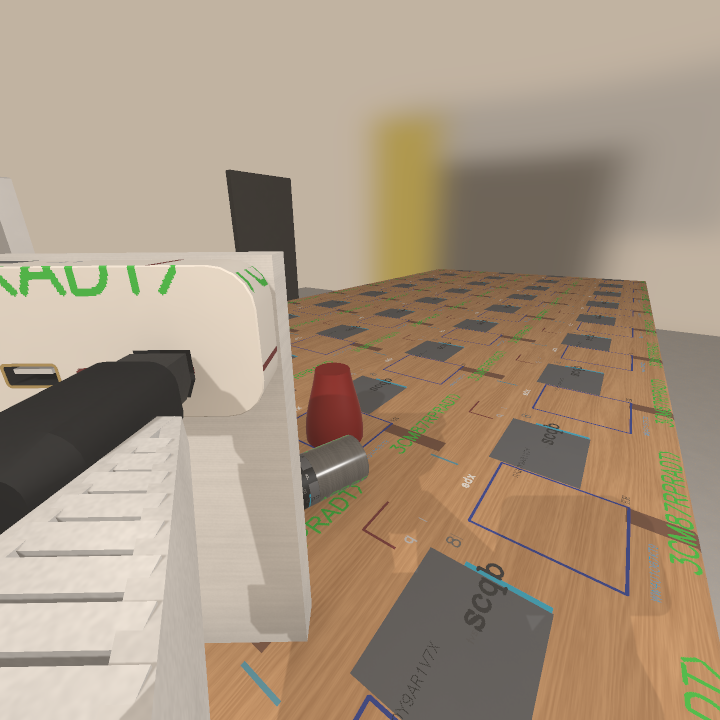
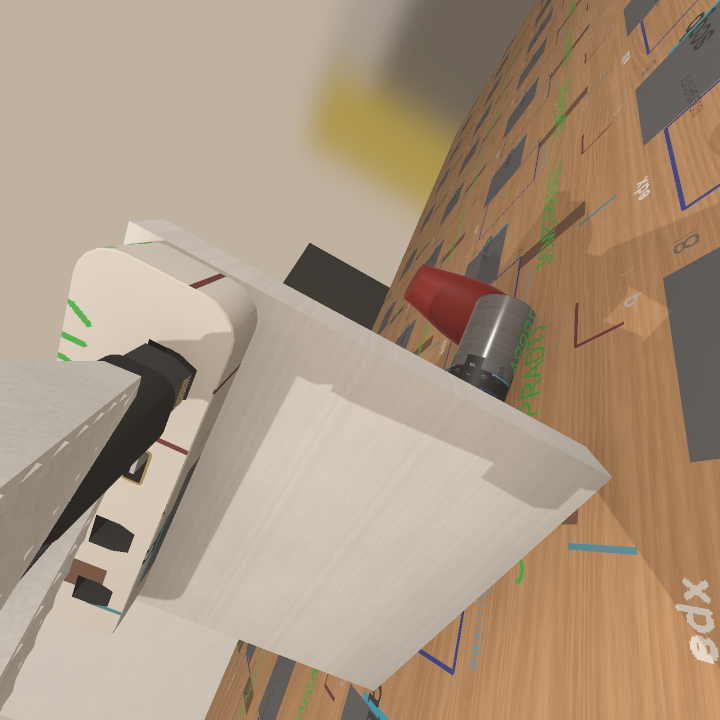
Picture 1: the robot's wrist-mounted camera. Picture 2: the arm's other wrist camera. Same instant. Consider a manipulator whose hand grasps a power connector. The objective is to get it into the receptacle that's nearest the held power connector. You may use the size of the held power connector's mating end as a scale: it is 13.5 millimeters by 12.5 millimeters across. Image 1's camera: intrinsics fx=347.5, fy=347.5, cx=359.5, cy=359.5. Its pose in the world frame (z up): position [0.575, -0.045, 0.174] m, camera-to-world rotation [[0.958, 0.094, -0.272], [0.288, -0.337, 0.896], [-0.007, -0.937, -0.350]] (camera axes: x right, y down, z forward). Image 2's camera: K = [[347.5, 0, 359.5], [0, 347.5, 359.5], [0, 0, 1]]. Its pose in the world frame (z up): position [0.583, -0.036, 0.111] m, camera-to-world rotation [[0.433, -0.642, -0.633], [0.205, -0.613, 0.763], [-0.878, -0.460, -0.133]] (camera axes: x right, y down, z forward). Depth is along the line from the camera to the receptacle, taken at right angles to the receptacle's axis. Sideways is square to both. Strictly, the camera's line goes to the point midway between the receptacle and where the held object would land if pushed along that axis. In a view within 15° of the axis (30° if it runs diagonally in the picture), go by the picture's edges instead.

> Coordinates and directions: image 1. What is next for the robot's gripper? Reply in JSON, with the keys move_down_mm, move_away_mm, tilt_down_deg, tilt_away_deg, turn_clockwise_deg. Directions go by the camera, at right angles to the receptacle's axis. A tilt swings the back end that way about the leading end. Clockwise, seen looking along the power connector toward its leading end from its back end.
{"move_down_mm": 0.0, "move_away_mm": 0.0, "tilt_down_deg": 0, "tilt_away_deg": 0, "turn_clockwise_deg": 0}
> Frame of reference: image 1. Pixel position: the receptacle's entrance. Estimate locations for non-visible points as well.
[166, 374]
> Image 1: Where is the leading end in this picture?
[163, 376]
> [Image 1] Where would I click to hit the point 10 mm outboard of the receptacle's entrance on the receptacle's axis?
[144, 391]
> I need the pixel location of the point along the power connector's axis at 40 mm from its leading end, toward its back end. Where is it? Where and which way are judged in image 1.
[16, 488]
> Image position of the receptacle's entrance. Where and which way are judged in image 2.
[167, 373]
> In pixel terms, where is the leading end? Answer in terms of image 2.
[163, 376]
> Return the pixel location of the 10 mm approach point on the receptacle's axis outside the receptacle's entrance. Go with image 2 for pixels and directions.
[141, 392]
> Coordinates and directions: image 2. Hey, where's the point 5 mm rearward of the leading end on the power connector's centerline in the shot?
[151, 385]
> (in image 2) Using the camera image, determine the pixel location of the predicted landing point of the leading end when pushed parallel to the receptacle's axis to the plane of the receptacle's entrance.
[167, 373]
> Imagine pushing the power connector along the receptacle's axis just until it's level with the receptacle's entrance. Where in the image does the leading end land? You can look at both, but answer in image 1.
[166, 374]
